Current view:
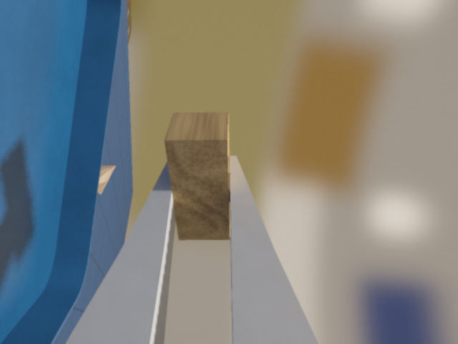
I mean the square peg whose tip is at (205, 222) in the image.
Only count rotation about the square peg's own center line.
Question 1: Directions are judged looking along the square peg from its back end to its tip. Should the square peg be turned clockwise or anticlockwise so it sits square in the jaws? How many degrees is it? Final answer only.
1.2° anticlockwise
